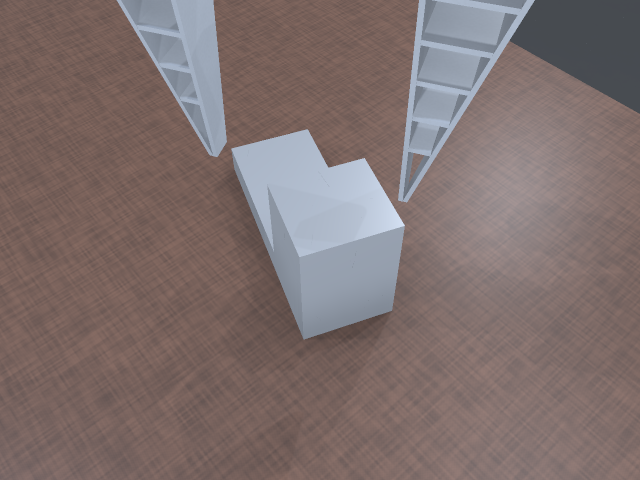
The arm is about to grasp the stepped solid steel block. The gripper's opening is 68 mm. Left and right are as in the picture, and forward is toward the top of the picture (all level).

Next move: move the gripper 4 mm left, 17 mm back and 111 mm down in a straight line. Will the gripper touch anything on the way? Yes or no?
Yes
